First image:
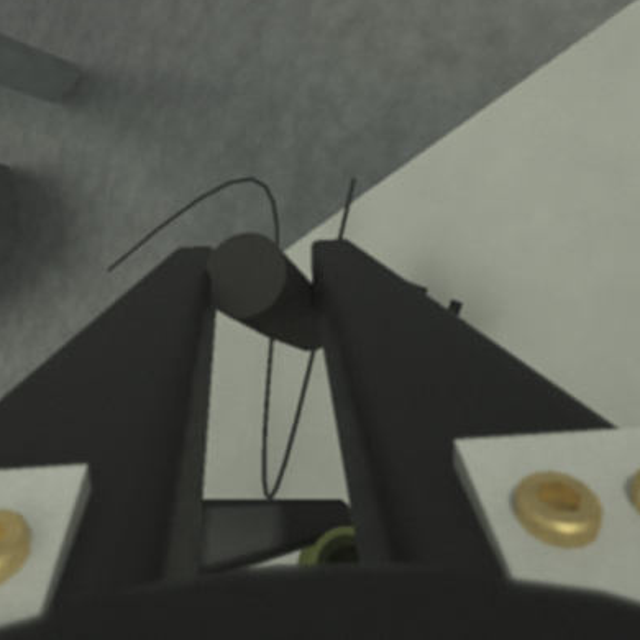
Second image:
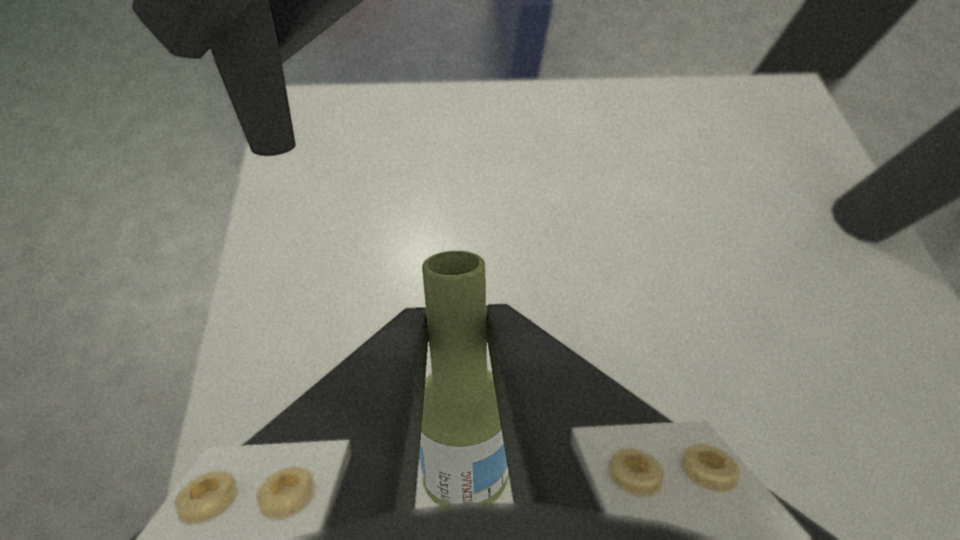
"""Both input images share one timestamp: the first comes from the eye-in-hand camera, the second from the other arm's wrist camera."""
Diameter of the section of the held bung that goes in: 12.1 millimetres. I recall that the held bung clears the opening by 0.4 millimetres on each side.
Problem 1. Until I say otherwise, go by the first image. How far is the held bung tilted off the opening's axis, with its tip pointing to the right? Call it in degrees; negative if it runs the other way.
12
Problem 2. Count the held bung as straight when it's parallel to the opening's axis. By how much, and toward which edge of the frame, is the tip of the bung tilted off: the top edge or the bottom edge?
7° toward the top edge
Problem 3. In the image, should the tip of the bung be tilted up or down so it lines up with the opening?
down
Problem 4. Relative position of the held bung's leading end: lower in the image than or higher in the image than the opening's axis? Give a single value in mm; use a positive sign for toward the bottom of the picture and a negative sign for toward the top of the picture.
-39.6
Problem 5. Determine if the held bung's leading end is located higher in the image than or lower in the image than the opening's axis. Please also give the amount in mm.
Higher, 39.6 mm
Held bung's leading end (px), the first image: (310, 325)
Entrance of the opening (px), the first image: (348, 570)
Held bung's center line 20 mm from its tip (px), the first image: (276, 299)
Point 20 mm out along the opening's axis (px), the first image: (345, 566)
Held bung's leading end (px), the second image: (273, 146)
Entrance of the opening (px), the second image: (453, 262)
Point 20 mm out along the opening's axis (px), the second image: (449, 182)
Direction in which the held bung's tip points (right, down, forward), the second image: [-0.03, 0.76, 0.65]
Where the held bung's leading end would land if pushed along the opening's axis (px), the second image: (300, 258)
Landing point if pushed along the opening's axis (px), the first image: (319, 368)
